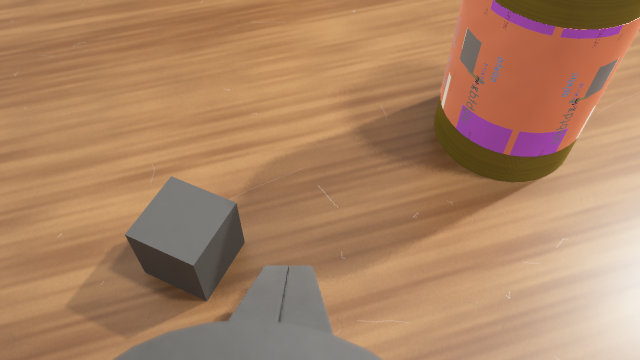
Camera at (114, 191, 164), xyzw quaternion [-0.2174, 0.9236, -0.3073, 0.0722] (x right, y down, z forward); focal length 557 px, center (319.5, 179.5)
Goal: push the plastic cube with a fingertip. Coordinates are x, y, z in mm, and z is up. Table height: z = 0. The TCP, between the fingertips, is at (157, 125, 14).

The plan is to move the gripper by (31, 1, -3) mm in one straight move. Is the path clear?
No

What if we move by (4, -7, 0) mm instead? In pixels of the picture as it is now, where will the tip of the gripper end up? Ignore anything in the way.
(289, 248)
